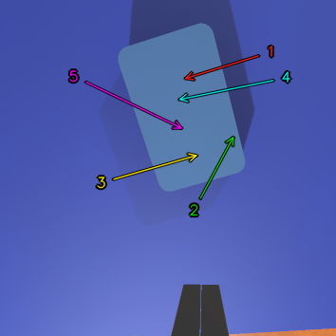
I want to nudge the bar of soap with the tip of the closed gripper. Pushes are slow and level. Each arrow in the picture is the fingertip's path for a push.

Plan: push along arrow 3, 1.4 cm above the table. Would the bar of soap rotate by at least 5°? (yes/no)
yes
